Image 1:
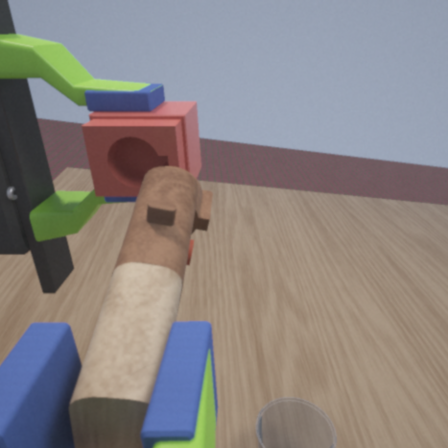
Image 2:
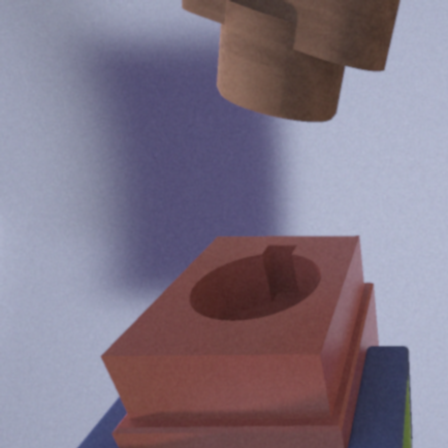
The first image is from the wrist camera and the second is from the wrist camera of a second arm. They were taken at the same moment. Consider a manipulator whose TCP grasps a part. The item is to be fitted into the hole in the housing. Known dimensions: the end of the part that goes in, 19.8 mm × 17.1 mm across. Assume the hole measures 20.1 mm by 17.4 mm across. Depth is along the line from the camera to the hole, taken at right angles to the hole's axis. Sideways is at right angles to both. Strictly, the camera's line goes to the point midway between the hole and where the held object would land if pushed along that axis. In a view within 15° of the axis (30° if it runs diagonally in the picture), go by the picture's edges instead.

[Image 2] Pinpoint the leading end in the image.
(279, 103)

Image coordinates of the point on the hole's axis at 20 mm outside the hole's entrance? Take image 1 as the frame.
(114, 183)

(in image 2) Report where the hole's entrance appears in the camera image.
(258, 282)

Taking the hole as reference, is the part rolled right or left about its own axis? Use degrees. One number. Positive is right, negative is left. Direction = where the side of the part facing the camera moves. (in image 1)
14.5

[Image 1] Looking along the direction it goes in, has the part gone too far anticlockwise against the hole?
No

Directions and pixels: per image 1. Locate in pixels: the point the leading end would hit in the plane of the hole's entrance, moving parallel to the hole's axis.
(185, 166)

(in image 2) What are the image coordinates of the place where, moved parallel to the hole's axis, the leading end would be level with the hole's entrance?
(300, 230)

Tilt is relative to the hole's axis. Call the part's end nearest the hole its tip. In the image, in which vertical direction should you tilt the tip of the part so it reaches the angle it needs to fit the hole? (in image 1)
Down

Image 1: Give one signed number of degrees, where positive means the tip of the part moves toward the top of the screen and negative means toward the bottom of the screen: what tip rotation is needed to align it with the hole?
-16.7

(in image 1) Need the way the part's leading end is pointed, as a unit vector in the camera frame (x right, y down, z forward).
[-0.03, -0.69, 0.73]

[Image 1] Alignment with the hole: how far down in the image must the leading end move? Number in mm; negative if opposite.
-1.5

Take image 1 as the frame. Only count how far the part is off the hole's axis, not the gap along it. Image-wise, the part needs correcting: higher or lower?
Higher

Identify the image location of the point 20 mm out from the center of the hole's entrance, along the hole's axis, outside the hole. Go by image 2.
(225, 140)

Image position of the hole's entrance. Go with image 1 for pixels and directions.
(134, 162)

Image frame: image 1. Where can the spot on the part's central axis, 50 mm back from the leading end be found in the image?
(136, 345)

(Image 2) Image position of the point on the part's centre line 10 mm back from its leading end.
(288, 33)

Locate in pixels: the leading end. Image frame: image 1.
(172, 189)

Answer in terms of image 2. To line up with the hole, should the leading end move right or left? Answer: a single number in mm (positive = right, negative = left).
-7.5

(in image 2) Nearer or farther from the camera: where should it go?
nearer

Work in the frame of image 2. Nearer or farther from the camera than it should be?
farther

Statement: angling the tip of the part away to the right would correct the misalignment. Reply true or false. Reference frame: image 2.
true

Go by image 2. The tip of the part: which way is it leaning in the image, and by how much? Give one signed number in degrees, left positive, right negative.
15.8°
